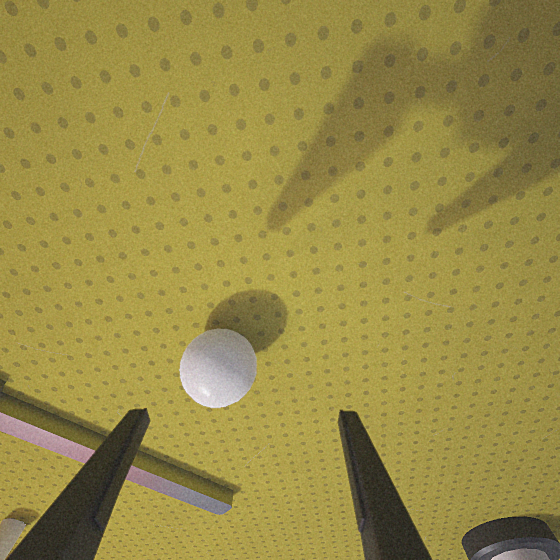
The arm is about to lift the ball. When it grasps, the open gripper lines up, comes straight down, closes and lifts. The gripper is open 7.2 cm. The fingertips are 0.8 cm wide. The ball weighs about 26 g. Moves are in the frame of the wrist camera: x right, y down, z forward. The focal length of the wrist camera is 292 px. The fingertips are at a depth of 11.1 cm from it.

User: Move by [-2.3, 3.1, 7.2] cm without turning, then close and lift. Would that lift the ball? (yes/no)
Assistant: no

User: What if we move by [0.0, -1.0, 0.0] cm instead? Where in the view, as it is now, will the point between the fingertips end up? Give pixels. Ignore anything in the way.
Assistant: [243, 389]

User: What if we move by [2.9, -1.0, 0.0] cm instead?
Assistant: [319, 388]
